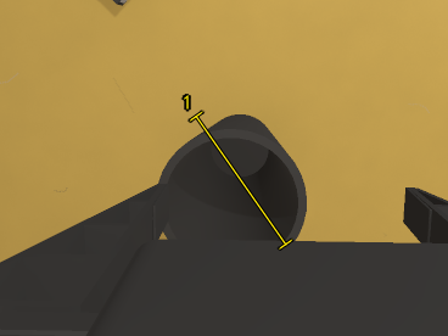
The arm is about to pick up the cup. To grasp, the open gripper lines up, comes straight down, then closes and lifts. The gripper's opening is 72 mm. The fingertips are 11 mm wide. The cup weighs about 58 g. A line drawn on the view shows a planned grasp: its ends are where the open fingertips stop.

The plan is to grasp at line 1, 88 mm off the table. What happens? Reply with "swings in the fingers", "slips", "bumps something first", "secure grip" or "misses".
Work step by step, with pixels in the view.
Open fingertips: [196, 116] and [285, 244]
Way in: clear.
The fingers overlap it by 25 mm from their tips.
Width at the pads: 60 mm
Once gripped, the pads press on it about 5° from head-on.
Weight: about 58 g
Center of mass: [236, 169], 4 mm horizontally from the middle of where it's gripped
The pads can hold that.
Answer: secure grip
